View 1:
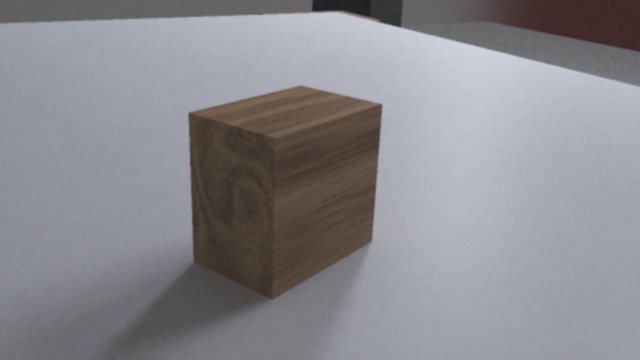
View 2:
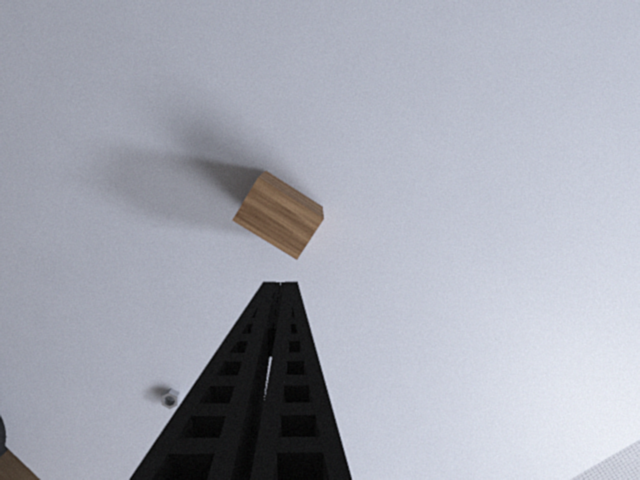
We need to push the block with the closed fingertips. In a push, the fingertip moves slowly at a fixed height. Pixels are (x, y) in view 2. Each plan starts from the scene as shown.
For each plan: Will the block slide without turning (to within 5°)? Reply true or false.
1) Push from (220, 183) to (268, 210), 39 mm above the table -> true
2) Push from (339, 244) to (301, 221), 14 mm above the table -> true
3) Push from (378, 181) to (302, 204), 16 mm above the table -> false
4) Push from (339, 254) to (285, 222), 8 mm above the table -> false
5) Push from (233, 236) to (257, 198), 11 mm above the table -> false
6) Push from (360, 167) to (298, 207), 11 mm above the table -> false
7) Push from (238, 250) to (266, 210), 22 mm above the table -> false
